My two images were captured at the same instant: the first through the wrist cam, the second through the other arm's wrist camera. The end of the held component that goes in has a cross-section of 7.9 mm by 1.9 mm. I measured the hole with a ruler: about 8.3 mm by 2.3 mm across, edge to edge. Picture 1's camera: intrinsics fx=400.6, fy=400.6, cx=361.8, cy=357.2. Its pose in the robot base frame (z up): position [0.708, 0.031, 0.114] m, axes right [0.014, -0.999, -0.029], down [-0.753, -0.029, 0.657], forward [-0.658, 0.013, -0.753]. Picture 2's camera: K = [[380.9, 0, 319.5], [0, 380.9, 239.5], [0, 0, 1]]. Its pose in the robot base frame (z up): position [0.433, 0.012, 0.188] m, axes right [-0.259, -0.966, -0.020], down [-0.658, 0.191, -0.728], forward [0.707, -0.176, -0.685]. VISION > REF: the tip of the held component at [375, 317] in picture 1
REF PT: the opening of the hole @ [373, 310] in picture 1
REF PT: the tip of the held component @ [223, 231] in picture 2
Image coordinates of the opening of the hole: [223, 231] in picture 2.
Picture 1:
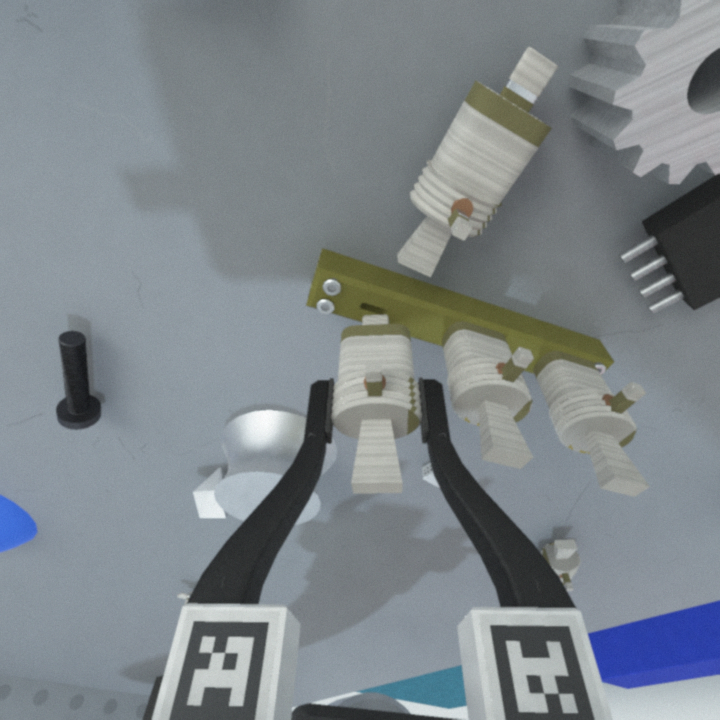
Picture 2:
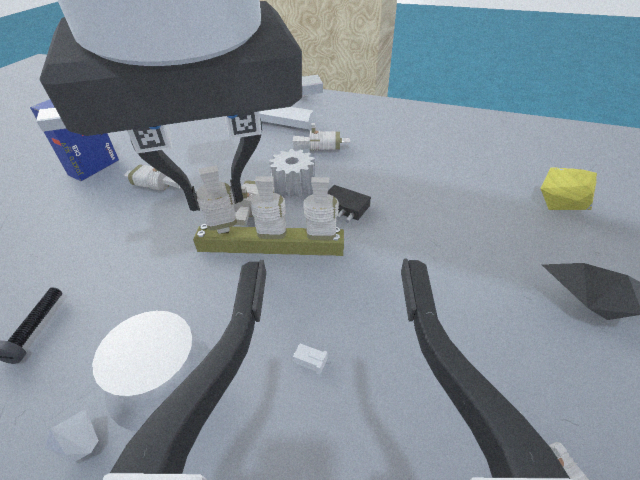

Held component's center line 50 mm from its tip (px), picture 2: [209, 174]
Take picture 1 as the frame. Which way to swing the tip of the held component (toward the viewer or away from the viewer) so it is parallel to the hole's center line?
Away
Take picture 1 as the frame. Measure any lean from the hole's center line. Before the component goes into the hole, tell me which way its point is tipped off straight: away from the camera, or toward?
Toward
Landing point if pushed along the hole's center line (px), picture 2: [224, 233]
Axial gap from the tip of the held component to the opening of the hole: 1 mm
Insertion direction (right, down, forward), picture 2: [0.02, 0.73, 0.68]
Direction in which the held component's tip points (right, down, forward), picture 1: [0.02, -0.74, 0.67]
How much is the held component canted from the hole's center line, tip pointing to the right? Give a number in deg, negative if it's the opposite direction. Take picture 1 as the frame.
-1
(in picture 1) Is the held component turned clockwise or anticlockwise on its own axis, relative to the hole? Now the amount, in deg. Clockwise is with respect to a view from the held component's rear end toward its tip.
Anticlockwise, 23°
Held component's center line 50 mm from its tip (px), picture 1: [377, 472]
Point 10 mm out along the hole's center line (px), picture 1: [373, 330]
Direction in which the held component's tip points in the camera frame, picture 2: [-0.03, 0.65, 0.76]
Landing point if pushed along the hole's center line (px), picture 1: [375, 314]
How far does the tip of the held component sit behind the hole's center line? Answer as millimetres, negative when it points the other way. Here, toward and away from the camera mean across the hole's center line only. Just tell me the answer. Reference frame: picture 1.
2
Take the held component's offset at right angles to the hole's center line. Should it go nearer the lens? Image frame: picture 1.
Yes
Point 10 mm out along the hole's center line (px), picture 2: [220, 220]
